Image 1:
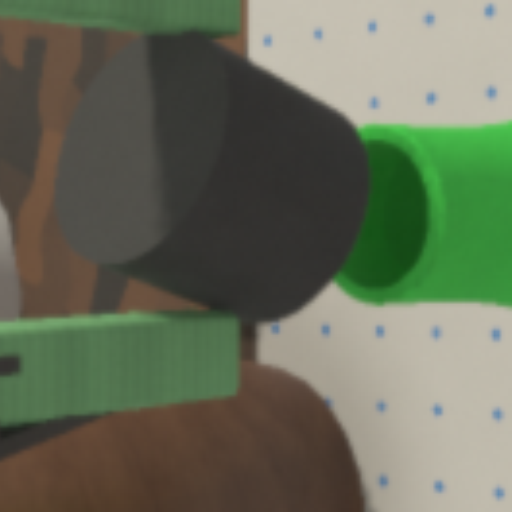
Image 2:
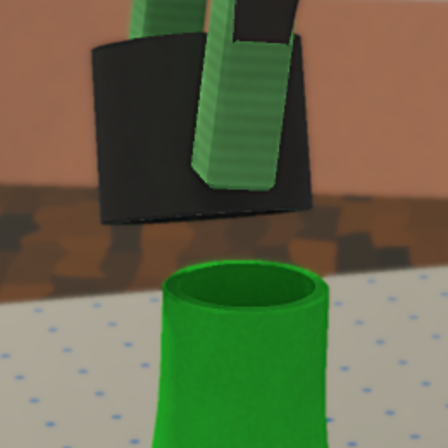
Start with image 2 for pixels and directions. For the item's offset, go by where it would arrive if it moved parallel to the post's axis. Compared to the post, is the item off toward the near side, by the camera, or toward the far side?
Toward the near side, 1.2 mm.
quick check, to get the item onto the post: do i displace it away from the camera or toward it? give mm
away from the camera, 1.2 mm
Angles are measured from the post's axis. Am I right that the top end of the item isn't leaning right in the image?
Yes
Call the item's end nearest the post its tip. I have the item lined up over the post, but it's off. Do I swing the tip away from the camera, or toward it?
Away from the camera.
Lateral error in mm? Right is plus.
-4.4 mm
